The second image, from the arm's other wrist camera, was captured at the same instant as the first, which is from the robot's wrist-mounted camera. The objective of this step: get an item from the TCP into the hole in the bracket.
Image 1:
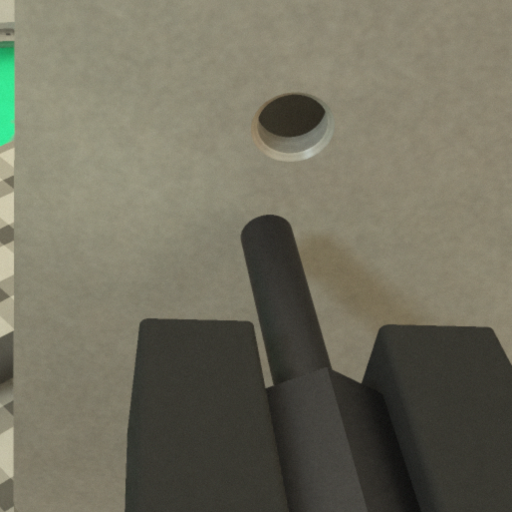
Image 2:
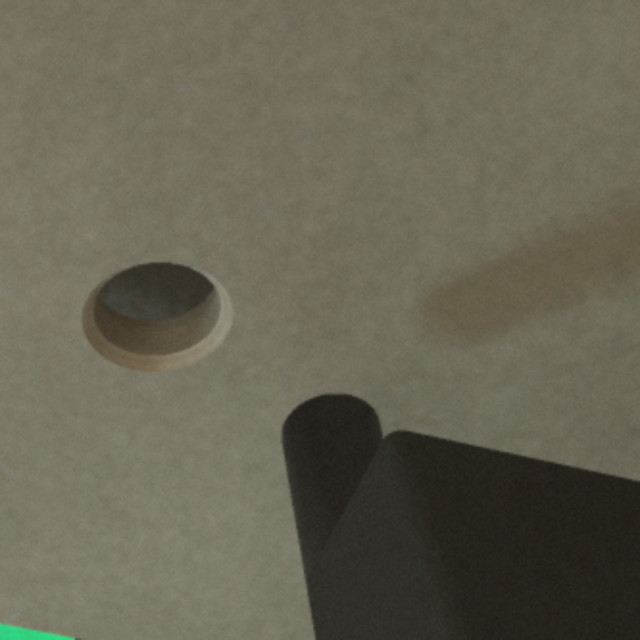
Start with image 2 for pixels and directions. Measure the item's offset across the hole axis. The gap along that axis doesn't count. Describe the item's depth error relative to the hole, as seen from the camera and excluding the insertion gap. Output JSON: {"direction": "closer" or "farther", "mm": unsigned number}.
{"direction": "farther", "mm": 4.8}
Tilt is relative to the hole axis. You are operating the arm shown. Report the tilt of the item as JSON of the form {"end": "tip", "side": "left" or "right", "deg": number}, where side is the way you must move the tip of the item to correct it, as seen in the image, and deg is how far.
{"end": "tip", "side": "right", "deg": 2}
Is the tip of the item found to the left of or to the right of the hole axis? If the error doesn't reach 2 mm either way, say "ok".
Right
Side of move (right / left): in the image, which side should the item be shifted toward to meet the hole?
Left
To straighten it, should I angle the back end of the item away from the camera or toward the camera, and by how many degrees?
Away from the camera, 7 degrees
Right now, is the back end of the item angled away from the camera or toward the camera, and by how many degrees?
Toward the camera, 7 degrees
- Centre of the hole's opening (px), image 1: (292, 127)
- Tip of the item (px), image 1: (266, 235)
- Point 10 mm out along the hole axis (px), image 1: (297, 192)
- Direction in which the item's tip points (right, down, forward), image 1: [0.01, -0.66, 0.75]
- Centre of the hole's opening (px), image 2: (157, 317)
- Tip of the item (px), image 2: (330, 432)
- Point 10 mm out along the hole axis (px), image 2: (165, 462)
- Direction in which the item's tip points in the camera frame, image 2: [0.04, -0.66, 0.75]
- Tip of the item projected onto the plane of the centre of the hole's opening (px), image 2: (322, 369)
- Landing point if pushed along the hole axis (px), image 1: (265, 206)
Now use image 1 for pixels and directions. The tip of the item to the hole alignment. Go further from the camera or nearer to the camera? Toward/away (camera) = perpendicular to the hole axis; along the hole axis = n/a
Nearer
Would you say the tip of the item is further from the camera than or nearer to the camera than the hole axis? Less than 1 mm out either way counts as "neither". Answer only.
Further
